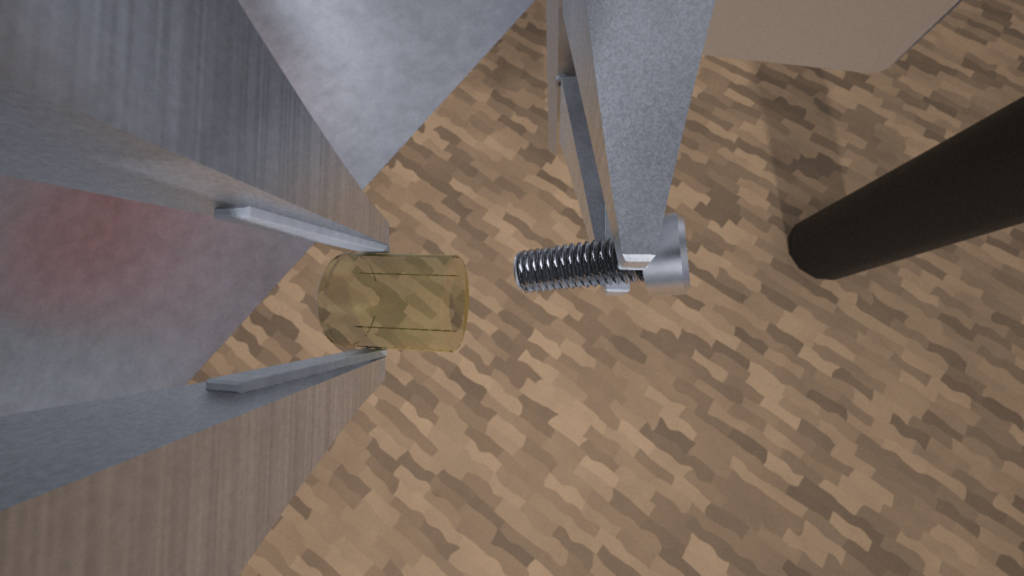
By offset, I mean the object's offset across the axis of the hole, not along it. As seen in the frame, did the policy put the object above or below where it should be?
Above

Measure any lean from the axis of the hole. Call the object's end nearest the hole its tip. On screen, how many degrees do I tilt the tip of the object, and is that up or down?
7°, up

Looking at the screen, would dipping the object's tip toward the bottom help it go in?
No

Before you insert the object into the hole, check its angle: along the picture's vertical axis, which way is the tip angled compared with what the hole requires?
Down

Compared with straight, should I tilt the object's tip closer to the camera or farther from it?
Closer to the camera.

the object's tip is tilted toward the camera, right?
no

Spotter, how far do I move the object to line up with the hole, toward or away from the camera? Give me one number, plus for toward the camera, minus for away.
+22 mm

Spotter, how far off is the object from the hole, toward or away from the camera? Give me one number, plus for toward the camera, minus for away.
-22 mm

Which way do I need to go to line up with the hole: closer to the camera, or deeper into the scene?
Closer to the camera.
